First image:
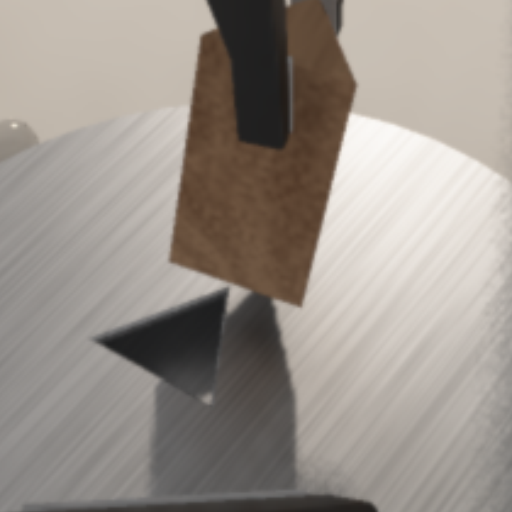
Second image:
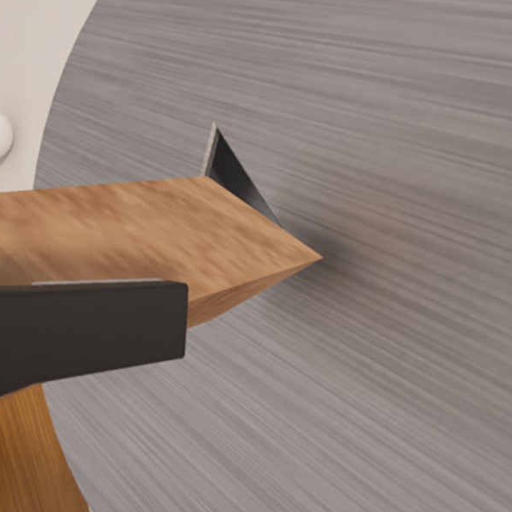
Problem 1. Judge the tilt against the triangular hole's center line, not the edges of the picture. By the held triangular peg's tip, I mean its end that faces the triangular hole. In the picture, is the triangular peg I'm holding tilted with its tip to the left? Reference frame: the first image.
Yes
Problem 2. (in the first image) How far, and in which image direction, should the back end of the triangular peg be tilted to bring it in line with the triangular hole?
12° to the left
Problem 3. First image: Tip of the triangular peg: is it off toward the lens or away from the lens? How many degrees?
Toward the lens, 6°
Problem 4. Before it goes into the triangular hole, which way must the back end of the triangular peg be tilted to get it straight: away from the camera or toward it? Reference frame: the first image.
The back end must be tilted 6° toward the camera.
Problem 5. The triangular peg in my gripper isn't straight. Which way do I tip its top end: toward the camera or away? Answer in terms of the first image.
Toward the camera.
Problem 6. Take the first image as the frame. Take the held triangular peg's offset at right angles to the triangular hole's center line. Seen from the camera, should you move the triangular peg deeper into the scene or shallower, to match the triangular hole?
Shallower
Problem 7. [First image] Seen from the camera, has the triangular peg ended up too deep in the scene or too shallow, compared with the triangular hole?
Too deep
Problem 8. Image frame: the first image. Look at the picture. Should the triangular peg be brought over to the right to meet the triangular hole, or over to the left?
left
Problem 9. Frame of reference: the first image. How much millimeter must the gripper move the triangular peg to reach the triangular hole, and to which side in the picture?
19.5 mm to the left
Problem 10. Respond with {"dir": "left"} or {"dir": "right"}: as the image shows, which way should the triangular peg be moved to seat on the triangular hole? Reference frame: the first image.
{"dir": "left"}
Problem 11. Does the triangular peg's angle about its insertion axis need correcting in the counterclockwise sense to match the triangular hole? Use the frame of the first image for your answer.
No.
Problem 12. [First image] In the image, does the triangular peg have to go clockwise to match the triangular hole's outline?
Yes.
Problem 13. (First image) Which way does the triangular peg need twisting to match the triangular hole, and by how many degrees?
Clockwise, 16°
